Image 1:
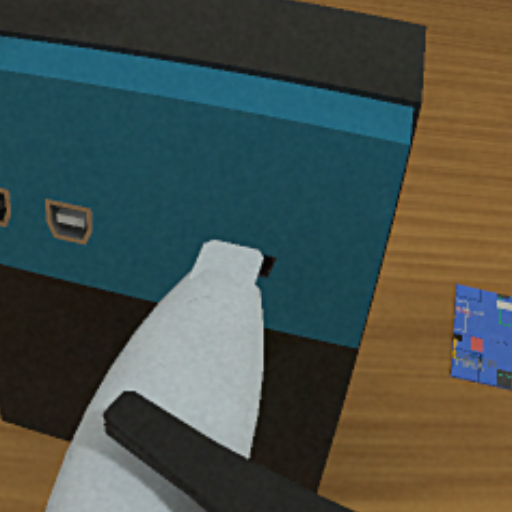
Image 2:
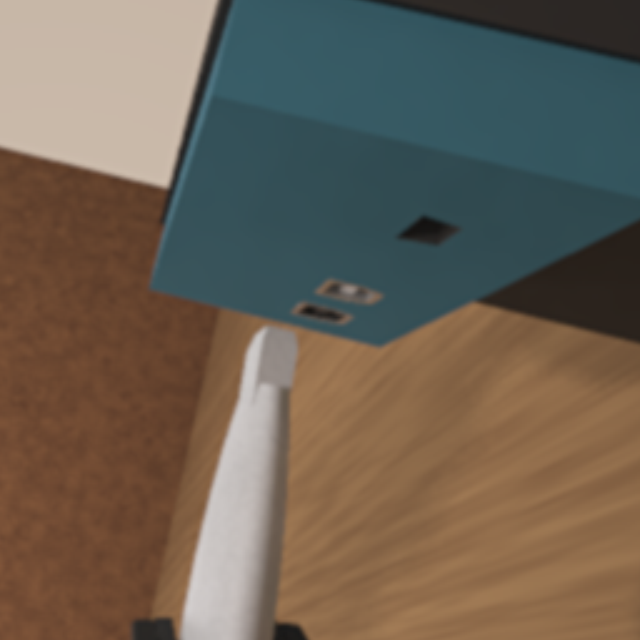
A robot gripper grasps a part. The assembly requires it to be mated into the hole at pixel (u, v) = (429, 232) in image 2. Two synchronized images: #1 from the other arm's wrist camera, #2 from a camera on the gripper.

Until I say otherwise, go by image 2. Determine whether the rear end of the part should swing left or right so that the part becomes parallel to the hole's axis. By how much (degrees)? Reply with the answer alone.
left, 3.8°
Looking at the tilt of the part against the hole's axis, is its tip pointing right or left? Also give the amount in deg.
left, 3.8°
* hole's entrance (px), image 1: (248, 262)
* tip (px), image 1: (235, 252)
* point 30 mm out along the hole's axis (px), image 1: (208, 367)
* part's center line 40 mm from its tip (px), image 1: (162, 445)
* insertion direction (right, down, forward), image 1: [0.25, -0.58, 0.77]
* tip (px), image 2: (275, 332)
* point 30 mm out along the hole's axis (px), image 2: (381, 448)
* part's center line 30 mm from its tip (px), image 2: (237, 559)
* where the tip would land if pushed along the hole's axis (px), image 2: (306, 200)
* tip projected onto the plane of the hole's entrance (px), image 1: (259, 193)
